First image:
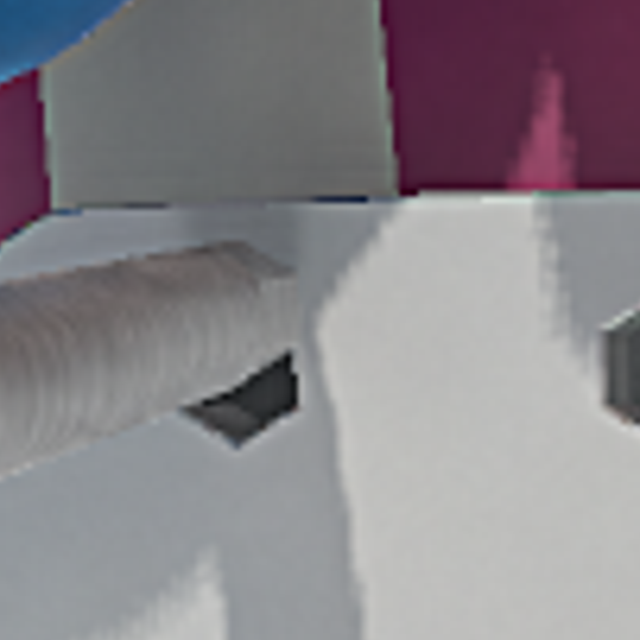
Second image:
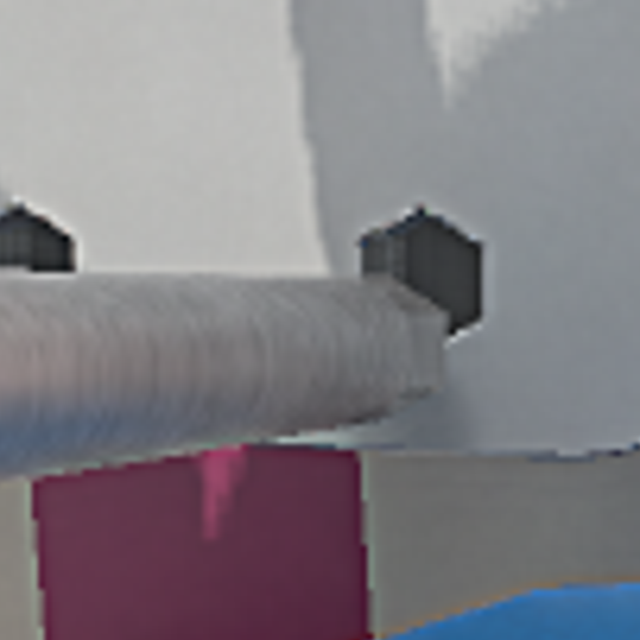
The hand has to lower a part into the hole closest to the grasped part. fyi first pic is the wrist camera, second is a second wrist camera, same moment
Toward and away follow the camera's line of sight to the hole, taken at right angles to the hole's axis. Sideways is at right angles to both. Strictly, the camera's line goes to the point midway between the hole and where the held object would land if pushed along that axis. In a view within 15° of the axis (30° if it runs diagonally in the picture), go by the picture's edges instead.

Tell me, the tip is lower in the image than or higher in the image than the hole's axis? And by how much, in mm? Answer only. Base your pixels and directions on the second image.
Lower, 3.4 mm

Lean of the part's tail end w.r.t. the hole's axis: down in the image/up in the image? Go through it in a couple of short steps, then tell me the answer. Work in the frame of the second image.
Tip at [390, 347]
50 mm back along its center line: [49, 372]
If it were straight, that would be at [79, 473]
The difference has a component of 104.3 px up in the image
At about 21.83 px/mm, that's 104.3 / 21.83 = 4.8 mm
Its tail end leans asin(4.8 / 50) = 6° that way, so its tip points down in the image
Answer: Up

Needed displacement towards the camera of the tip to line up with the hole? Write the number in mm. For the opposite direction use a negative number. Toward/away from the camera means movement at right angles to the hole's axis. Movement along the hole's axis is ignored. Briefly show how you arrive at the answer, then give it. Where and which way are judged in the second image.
The second image: tip at [390, 347], hole at [419, 281]
The first image: tip at [242, 309], hole at [235, 371]
Let g be the gap along the axis, d the offset away from the second image's camera, and s the offset downward in the second image
s ≈ 3.4 mm
In the second image it looks 3.1 mm out along the axis: 0.29 g + 0.96 d - 0.04 s = 3.1
In the first image it looks -0.7 mm out along the axis: 0.31 g - 0.9 d + 0.31 s = -0.7
Solving: g = 2.2 mm, d = 2.7 mm
Answer: 2.7
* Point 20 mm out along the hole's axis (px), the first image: [129, 375]
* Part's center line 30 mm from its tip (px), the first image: [87, 353]
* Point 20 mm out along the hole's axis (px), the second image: [325, 313]
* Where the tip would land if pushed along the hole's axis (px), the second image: [400, 343]
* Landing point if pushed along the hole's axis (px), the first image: [253, 309]

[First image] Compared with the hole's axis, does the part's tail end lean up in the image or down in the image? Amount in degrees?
Down, 5°

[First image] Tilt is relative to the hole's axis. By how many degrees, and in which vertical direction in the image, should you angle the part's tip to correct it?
5° down

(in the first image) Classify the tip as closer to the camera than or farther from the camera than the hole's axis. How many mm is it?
Closer, 1.3 mm
